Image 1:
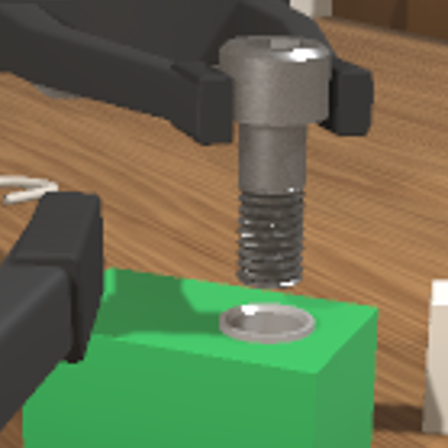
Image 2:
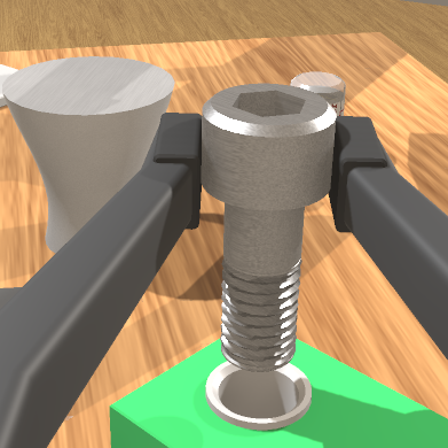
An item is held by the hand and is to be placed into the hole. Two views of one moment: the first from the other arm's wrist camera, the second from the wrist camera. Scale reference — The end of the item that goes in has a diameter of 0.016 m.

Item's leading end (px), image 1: (269, 279)
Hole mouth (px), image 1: (266, 319)
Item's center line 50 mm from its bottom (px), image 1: (274, 66)
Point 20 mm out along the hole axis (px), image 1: (268, 238)
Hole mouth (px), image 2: (258, 387)
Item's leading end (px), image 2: (257, 350)
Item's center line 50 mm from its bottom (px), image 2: (268, 128)
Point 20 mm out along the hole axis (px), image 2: (262, 308)
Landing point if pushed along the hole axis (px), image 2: (256, 388)
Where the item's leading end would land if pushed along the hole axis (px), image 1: (268, 318)
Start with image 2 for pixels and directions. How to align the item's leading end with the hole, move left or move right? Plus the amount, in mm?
Right, 1 mm
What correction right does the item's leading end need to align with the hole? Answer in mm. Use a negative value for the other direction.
1
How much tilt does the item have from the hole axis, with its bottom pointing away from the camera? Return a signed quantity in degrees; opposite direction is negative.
-0.3
